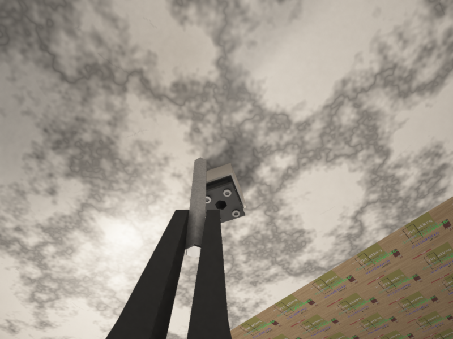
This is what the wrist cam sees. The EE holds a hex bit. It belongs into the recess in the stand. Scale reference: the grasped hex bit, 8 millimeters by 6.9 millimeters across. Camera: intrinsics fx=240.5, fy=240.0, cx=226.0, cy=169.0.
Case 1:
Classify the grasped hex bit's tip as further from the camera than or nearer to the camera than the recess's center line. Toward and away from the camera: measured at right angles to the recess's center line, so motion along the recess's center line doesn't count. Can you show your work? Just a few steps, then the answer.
Tip at [200, 162], recess at [221, 205]
Gap along the axis ≈ 7.3 mm
Pushed straight in, it lands at [201, 157]
Its miss has a component of 47.2 px nearer to the camera
Scale that way ≈ 1.32 px/mm
Offset = 47.2 / 1.32 = 35.8 mm
Answer: Nearer

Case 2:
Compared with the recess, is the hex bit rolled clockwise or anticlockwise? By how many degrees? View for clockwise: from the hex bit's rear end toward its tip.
20° clockwise

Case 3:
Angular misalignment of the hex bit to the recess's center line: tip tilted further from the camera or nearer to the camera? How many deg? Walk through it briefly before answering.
Tip at [200, 162]
50 mm back along its center line: [196, 225]
If it were straight, that would be at [195, 214]
The difference has a component of 11.6 px further from the camera
At about 1.93 px/mm, that's 11.6 / 1.93 = 6.0 mm
Its rear end leans asin(6.0 / 50) = 7° that way, so its tip points nearer to the camera
Answer: 7° nearer

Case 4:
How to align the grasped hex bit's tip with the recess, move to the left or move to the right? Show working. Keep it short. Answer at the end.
Tip at [200, 162], recess at [221, 205]
Gap along the axis ≈ 7.3 mm
Pushed straight in, it lands at [201, 157]
Its miss has a component of 20.1 px to the left
Scale that way ≈ 1.53 px/mm
Offset = 20.1 / 1.53 = 13.1 mm
Answer: Right

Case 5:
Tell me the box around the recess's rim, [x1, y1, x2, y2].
[215, 200, 226, 209]

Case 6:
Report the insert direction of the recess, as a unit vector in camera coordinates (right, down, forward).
[-0.05, -0.45, 0.89]

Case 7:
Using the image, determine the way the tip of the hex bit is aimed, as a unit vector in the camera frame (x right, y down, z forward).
[-0.06, -0.55, 0.83]

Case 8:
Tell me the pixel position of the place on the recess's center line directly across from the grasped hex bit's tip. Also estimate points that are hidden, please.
[221, 211]
